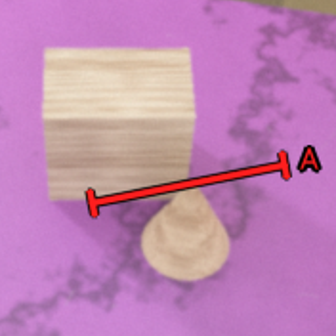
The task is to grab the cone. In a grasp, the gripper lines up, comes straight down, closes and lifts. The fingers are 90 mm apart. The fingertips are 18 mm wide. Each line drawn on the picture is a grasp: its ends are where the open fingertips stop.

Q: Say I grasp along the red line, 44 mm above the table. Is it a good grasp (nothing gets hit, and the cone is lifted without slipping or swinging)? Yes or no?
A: Yes
